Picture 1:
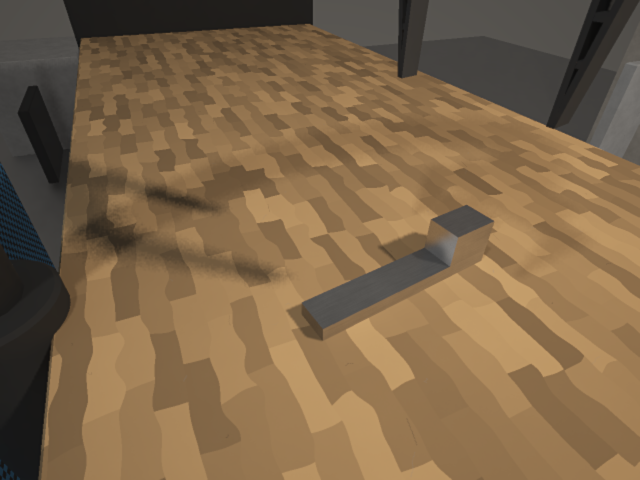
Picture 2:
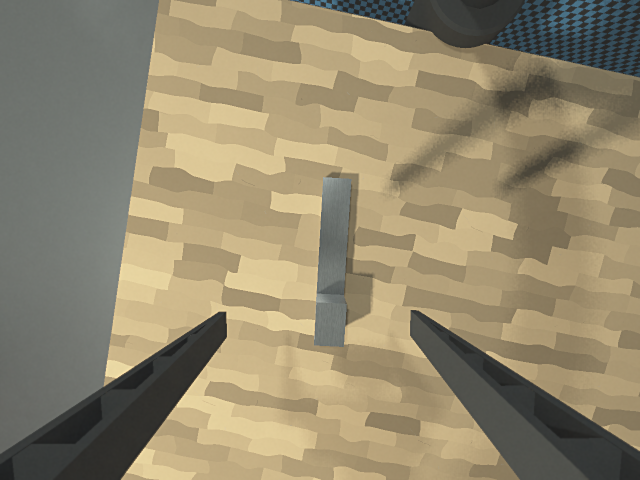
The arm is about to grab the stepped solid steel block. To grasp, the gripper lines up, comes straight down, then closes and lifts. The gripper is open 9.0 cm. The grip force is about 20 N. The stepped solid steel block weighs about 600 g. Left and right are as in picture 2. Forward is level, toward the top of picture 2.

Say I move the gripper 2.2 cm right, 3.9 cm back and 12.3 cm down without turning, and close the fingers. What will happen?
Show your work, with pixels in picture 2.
Open fingertips: (295, 312) and (387, 311)
Their height above the table: 1.8 cm
Way in: clear.
The fingers overlap it by 2.1 cm from their tips.
Width at the pads: 2.7 cm
Once gripped, the pads press on it head-on.
Weight: about 600 g
Center of mass: (331, 279), 3.2 cm horizontally from the middle of where it's gripped
The pads can hold that.
Answer: It's held firmly, and lifts cleanly.

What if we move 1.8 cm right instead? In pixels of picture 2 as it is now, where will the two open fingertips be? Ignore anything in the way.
(264, 324) and (447, 322)

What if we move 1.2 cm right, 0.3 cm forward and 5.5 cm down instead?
(270, 289) and (399, 288)

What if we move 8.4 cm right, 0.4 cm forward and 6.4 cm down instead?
(371, 283) and (493, 283)

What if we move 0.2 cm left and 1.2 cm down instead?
(230, 315) and (399, 314)

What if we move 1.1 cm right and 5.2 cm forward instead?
(246, 217) and (435, 216)

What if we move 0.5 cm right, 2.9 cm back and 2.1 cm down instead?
(249, 359) and (404, 357)

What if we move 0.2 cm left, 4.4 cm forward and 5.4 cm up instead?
(148, 247) and (476, 245)

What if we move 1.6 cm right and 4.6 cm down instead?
(275, 296) and (410, 295)
